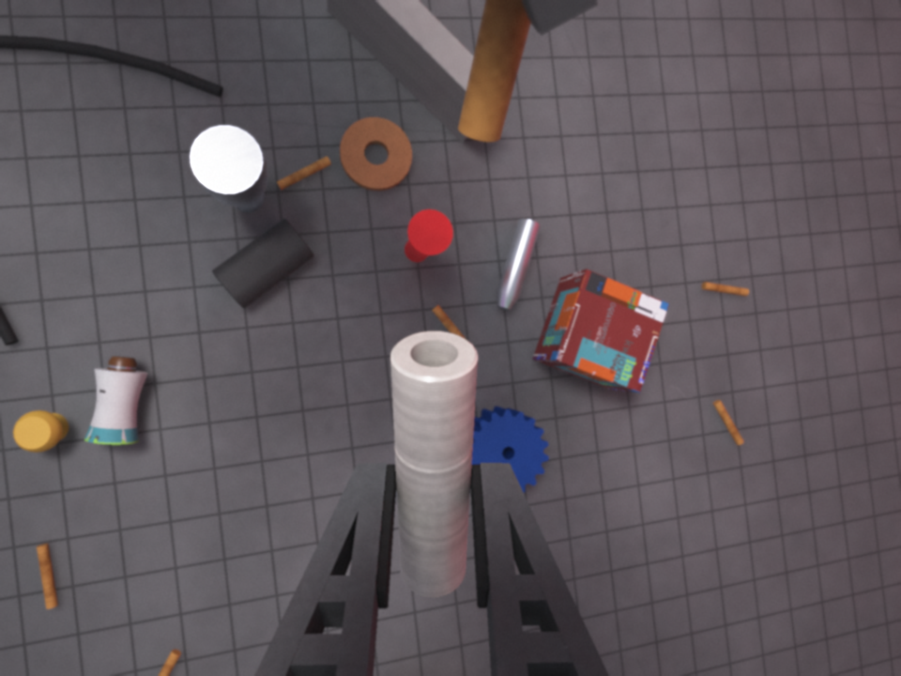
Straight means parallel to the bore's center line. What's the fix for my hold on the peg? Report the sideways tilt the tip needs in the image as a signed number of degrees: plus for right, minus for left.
11°

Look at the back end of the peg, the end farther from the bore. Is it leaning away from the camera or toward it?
Toward it

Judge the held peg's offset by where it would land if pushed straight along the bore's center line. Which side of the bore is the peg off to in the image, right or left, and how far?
Right, 4.8 mm

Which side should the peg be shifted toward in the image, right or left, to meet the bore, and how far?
Left, 4.8 mm

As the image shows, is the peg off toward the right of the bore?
Yes

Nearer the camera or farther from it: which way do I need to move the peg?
Nearer the camera.

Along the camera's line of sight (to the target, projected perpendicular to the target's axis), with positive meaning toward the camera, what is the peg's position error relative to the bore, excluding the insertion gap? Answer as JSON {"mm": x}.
{"mm": -2.0}

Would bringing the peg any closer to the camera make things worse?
No
